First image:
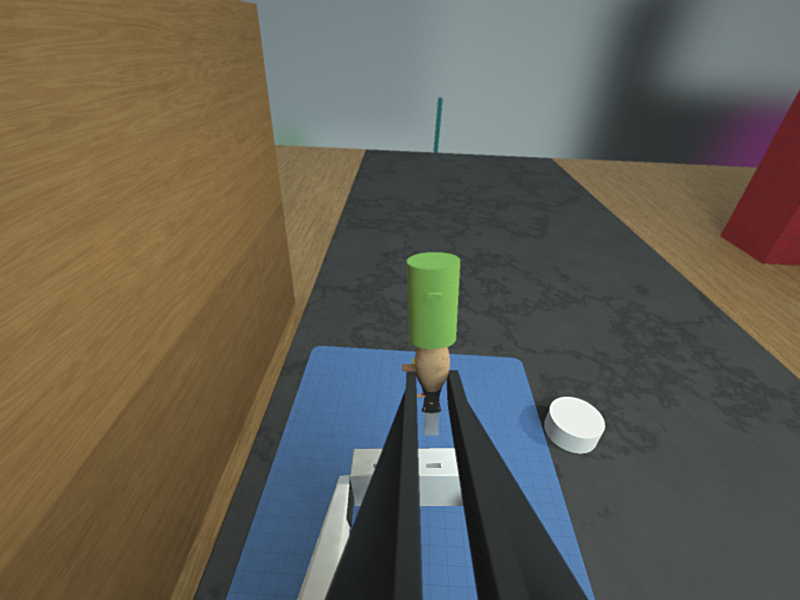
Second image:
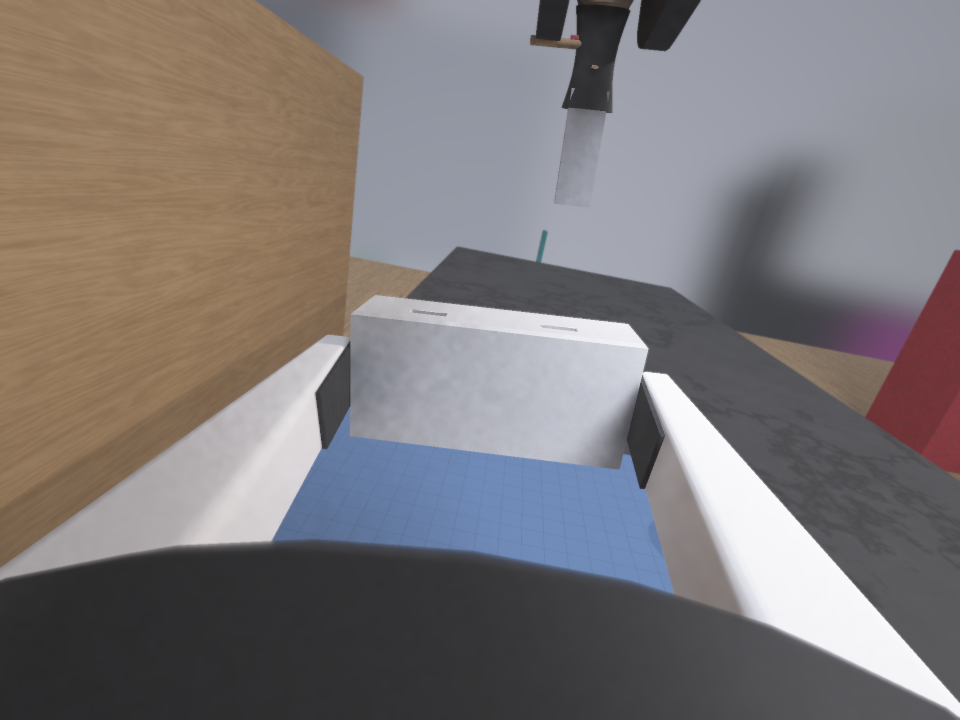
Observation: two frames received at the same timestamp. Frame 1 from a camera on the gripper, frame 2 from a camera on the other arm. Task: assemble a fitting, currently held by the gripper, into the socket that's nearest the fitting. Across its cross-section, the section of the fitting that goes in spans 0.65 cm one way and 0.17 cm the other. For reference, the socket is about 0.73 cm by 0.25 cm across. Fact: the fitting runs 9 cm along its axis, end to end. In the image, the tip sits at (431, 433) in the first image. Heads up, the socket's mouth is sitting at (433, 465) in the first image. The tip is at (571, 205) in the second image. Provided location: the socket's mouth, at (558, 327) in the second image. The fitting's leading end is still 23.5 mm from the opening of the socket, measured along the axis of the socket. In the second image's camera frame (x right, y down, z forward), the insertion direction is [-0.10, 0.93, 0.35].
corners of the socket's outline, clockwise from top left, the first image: (425, 463), (440, 463), (440, 467), (426, 467)
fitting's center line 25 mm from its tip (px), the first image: (431, 396)
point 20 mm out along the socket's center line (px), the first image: (433, 439)
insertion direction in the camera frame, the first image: [0.04, 0.83, 0.56]
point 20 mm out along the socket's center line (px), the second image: (575, 225)
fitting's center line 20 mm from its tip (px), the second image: (591, 83)
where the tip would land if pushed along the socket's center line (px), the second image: (552, 326)
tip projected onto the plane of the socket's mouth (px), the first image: (430, 464)

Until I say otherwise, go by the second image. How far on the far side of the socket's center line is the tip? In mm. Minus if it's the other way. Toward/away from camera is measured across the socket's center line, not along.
0.4

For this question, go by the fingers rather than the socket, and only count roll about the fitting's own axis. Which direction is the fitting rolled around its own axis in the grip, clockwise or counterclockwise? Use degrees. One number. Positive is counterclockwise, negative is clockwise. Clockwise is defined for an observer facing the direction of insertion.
0

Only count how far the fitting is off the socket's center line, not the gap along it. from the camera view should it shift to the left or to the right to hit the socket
to the right

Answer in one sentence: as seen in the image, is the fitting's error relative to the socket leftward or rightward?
Its error is leftward.
